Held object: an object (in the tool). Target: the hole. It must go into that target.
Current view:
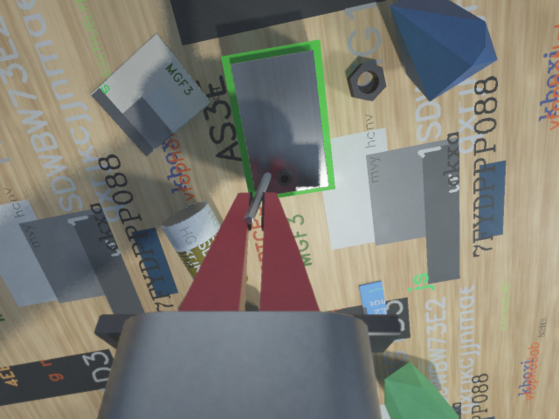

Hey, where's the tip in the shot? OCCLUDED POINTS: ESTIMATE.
(267, 175)
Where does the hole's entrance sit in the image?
(284, 179)
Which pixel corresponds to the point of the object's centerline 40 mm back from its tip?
(250, 215)
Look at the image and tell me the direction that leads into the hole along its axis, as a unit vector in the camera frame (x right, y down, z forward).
[-0.02, -0.35, 0.94]
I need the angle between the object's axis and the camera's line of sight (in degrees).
24°
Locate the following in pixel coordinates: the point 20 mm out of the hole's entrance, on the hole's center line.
(286, 190)
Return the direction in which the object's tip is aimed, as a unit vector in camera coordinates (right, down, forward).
[0.13, -0.46, 0.88]
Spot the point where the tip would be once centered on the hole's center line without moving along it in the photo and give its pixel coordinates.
(285, 182)
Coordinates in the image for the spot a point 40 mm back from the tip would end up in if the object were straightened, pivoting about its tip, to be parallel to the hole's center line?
(266, 203)
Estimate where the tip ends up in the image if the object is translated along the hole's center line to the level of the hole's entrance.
(268, 172)
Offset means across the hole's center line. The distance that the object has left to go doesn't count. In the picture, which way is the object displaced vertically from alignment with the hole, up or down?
Up
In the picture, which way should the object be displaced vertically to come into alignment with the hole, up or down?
Down
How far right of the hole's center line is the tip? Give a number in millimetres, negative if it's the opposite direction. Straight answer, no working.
-8.3
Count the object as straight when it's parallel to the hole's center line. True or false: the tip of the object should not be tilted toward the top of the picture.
True
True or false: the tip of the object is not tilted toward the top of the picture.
False
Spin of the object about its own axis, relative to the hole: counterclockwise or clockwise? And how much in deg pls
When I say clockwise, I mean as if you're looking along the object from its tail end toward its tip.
Can't tell exactly from this view: probably between 16° clockwise and 17° counterclockwise. I'd look again from closer, or from another side.
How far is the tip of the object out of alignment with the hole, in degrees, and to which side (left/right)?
8 degrees, right
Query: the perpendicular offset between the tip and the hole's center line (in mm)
9.0 mm
